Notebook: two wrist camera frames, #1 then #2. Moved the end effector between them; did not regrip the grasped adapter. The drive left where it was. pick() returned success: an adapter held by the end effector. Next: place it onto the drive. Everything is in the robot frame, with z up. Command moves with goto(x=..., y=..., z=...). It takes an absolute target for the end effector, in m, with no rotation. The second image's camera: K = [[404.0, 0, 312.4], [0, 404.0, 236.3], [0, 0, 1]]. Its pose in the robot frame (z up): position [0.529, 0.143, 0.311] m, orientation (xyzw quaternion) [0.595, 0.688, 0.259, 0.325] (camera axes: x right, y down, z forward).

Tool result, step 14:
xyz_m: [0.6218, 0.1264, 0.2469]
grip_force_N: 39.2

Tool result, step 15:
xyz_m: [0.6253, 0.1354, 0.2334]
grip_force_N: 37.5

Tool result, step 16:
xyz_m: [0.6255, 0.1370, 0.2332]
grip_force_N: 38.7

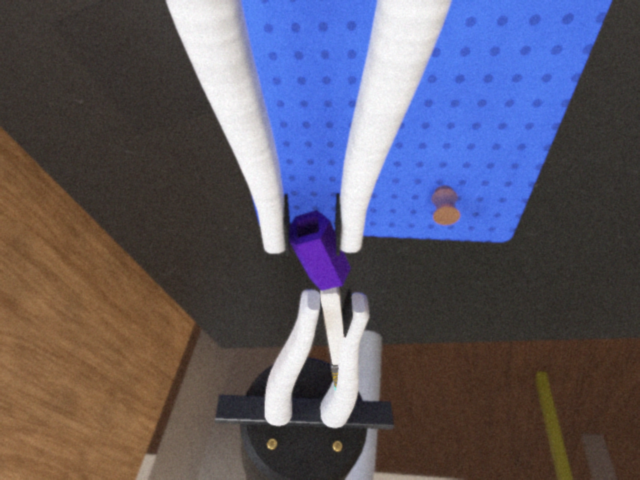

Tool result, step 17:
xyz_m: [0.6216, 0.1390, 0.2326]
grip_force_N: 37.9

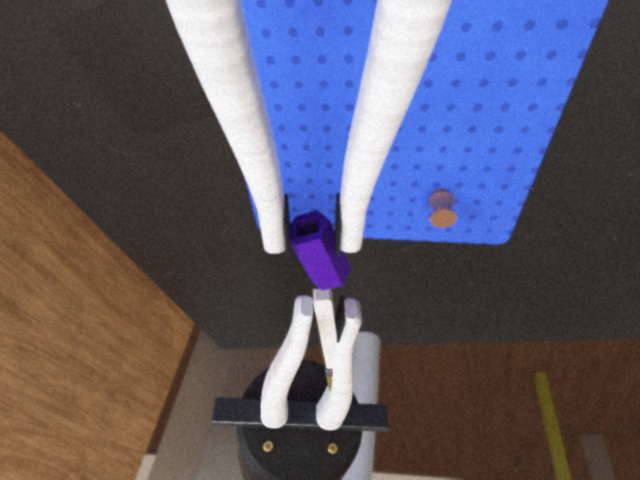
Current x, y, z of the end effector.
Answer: [0.6216, 0.1390, 0.2326]
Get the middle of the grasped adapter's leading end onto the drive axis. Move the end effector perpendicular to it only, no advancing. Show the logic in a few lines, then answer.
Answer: Now at [0.6216, 0.1390, 0.2326]
Move by [0.0008, -0.0037, 0.0007]
x: 0.6216 + 0.0008 = 0.6224
y: 0.1390 - 0.0037 = 0.1353
z: 0.2326 + 0.0007 = 0.2333
Final answer: goto(x=0.6224, y=0.1353, z=0.2333)
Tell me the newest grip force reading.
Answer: 37.9 N
